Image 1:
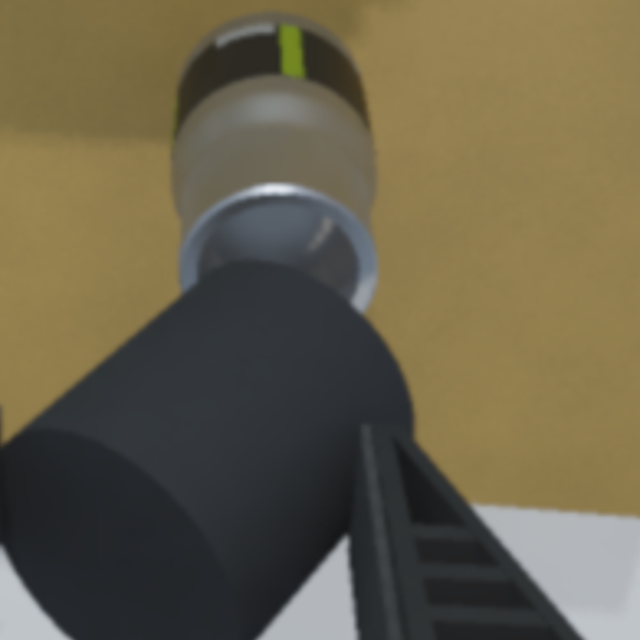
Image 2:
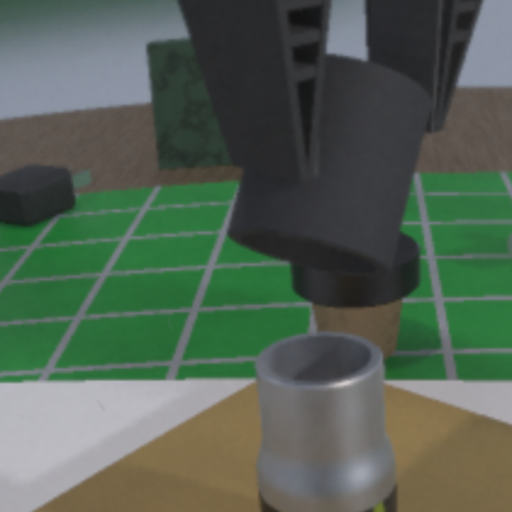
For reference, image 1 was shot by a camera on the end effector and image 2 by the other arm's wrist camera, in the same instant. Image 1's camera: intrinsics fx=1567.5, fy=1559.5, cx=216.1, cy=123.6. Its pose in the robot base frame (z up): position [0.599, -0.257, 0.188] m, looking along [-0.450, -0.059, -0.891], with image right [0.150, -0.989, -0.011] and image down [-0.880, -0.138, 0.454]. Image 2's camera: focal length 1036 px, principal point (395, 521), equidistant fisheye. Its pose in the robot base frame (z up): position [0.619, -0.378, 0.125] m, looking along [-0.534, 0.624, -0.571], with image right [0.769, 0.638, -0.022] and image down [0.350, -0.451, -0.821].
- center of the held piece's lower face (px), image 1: (294, 379)
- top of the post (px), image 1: (278, 274)
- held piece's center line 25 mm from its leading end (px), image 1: (125, 547)
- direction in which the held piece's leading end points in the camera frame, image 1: [0.57, -0.42, 0.71]
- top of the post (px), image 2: (318, 357)
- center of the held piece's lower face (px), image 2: (307, 254)
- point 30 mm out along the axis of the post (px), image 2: (307, 171)
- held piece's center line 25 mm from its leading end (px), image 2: (348, 99)
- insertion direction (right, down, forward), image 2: [0.02, 0.82, 0.57]
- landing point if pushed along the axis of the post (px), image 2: (314, 360)
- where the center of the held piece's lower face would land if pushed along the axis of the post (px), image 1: (288, 275)

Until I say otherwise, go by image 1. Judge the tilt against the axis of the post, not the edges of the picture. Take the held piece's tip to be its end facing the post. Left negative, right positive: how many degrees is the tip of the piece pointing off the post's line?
34°

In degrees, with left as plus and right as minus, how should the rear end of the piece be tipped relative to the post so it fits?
-34°

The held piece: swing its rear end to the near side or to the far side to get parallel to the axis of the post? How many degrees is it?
near side, 1 deg

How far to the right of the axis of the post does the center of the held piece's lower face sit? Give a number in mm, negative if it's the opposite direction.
1.1

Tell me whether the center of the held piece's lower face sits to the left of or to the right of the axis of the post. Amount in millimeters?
right, 1.1 mm
